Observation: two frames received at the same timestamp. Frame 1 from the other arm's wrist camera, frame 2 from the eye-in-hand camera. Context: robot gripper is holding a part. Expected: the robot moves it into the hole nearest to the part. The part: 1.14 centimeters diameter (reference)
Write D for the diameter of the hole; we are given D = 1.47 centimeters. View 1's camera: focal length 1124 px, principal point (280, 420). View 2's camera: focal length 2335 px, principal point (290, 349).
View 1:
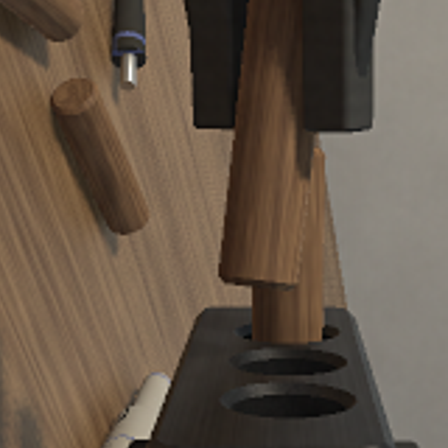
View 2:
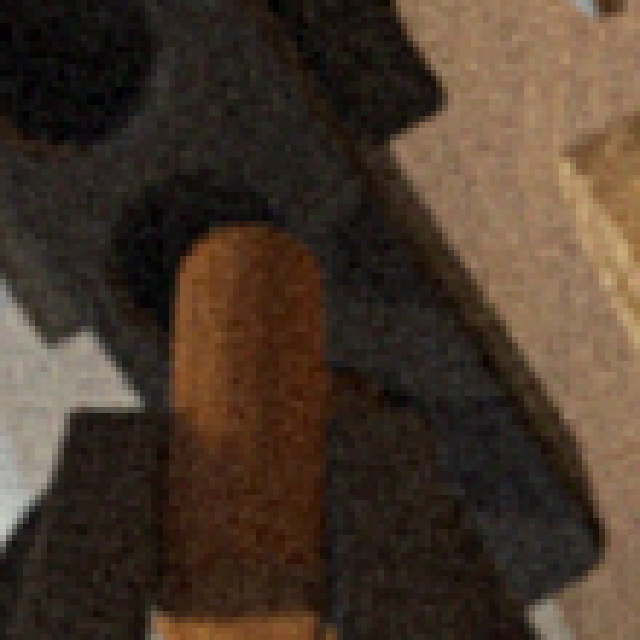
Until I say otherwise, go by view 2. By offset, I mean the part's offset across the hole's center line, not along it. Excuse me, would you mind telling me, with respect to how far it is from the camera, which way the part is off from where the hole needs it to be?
Too near the camera
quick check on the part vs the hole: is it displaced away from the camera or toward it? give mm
toward the camera, 2.5 mm
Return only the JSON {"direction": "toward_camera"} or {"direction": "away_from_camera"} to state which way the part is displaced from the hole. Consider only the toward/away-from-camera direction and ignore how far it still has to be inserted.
{"direction": "toward_camera"}
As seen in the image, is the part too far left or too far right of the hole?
Too far right
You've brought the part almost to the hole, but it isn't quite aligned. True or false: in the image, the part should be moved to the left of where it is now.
True
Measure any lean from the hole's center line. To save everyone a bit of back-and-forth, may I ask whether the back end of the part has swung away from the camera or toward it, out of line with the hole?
Away
